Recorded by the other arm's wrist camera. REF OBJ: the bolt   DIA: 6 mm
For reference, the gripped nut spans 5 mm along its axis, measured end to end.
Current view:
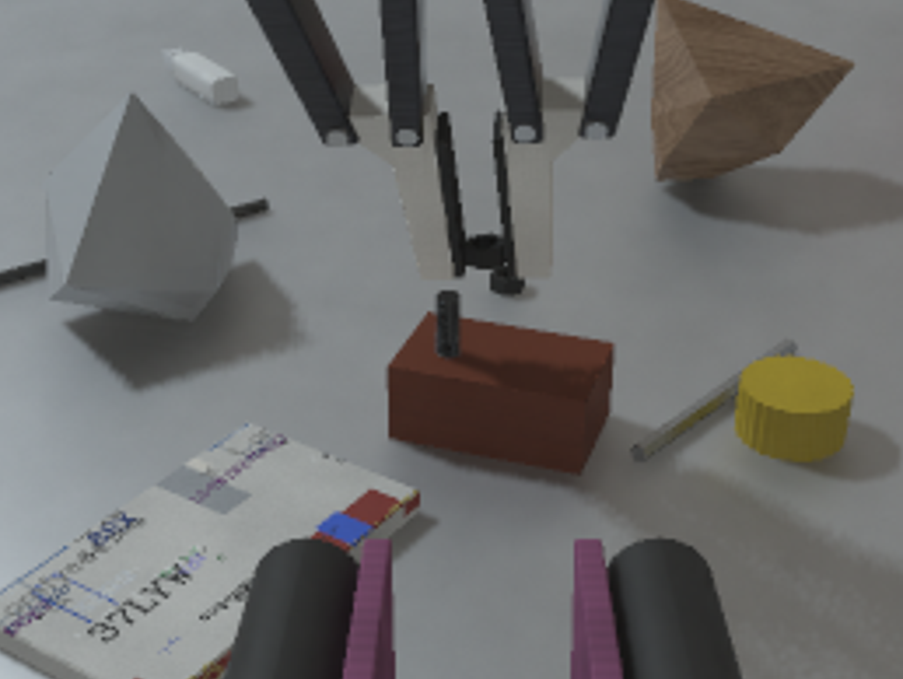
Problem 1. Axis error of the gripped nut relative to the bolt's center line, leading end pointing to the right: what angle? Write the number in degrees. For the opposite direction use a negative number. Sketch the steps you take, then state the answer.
Leading end at (486, 261)
10 mm back along its center line: (483, 221)
If it were straight, that would be at (486, 223)
The difference has a component of 3.0 px to the left
At about 4.28 px/mm, that's 3.0 / 4.28 = 0.7 mm
Its upper end leans asin(0.7 / 10) = 4° that way, so its leading end points to the right
Final answer: 4
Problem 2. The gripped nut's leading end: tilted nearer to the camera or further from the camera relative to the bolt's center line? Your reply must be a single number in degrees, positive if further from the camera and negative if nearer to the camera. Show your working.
If it were straight, the gripped nut would be seen about 64° from end-on
It's seen about 68° from end-on
Its upper end leans 68 - 64 = 4° further from the camera, so its leading end points nearer to the camera
Final answer: -4
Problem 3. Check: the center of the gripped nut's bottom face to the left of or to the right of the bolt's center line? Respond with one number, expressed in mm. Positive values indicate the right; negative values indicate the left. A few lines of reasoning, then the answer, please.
Leading end at (486, 261), bolt at (448, 295)
Gap along the axis ≈ 7.8 mm
Pushed straight on, it lands at (485, 291)
Its miss has a component of 37.5 px to the right
Scale that way ≈ 4.18 px/mm
Offset = 37.5 / 4.18 = 9.0 mm
Final answer: 9.0
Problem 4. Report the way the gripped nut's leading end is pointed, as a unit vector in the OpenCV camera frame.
[0.06, 0.87, 0.49]
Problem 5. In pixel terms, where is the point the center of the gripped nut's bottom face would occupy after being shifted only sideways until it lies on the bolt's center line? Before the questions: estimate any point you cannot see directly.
(448, 265)
